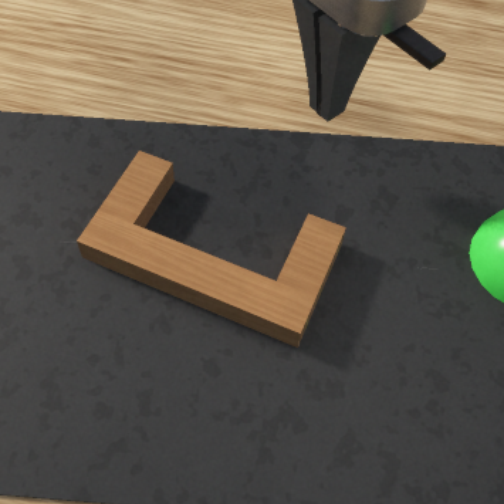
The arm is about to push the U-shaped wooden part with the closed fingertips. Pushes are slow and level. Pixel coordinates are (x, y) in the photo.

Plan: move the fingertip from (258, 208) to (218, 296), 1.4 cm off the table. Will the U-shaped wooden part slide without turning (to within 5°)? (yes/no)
no
